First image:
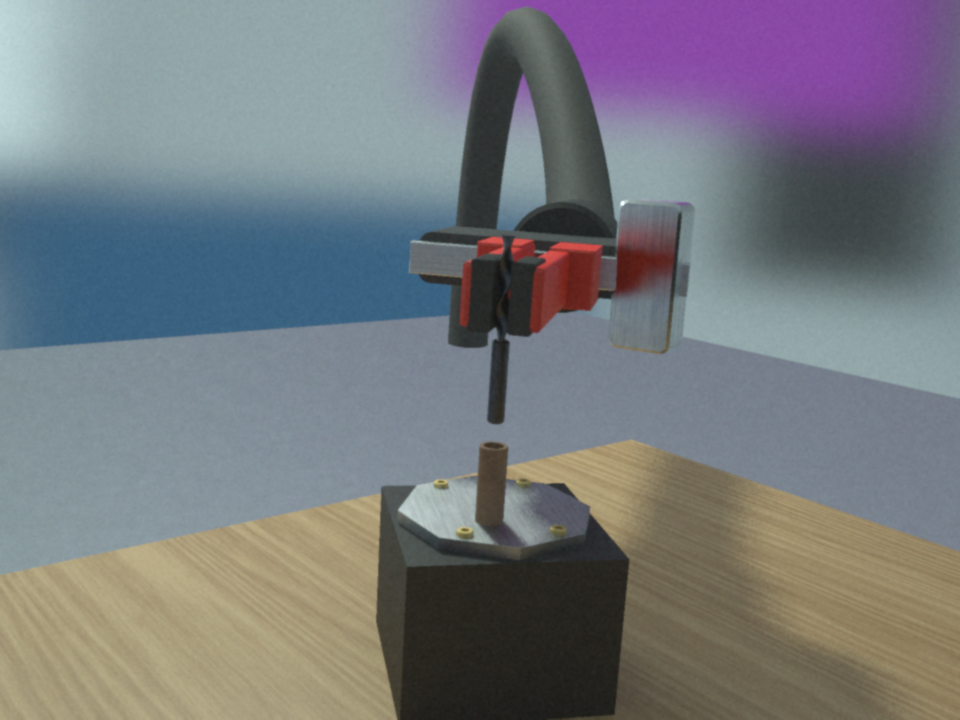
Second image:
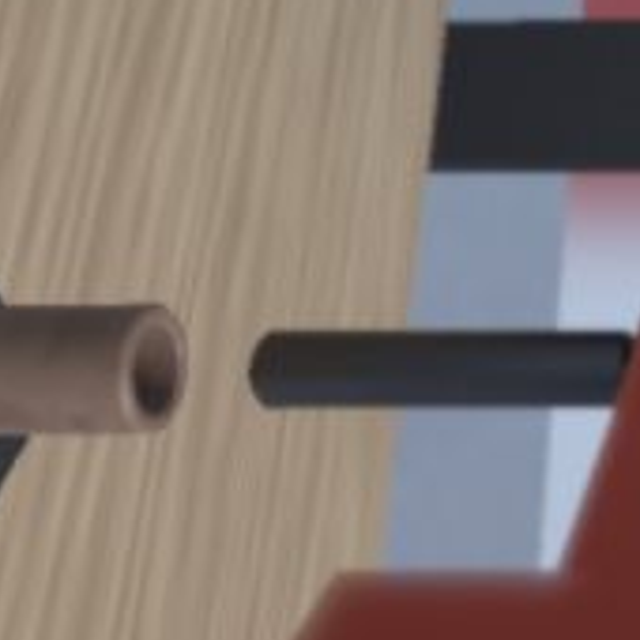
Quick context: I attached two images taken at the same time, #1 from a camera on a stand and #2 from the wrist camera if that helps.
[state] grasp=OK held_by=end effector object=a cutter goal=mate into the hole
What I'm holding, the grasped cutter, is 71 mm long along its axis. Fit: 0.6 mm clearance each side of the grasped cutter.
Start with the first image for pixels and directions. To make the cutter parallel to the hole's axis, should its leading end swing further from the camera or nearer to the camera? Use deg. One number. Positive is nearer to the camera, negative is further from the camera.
-0.4
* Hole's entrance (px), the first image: (494, 445)
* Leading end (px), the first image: (495, 422)
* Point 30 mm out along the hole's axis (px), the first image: (498, 368)
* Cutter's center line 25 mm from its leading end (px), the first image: (499, 357)
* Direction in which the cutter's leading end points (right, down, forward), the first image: [-0.06, 0.98, 0.20]
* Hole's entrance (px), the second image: (158, 369)
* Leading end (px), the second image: (263, 369)
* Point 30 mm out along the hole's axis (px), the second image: (508, 368)
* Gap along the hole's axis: 9 mm
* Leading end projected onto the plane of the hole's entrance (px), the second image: (158, 369)
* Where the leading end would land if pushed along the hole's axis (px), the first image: (494, 445)
